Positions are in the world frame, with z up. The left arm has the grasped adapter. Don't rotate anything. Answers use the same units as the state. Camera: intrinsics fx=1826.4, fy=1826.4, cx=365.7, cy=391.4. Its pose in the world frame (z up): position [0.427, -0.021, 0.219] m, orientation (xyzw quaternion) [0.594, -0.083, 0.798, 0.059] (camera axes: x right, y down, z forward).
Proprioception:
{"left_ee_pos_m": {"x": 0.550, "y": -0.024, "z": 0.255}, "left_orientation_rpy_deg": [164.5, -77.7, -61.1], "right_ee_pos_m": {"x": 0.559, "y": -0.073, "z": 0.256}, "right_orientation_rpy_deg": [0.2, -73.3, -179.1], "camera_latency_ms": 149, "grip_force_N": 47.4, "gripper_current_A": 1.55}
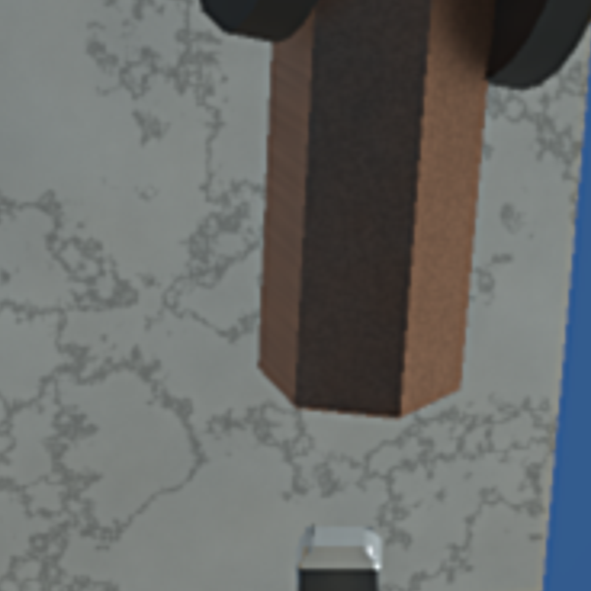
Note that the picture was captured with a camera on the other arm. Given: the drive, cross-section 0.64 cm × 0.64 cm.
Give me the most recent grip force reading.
47.4 N
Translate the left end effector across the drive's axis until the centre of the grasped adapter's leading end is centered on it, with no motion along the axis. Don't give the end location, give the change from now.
{"x": 0.000, "y": 0.000, "z": -0.002}
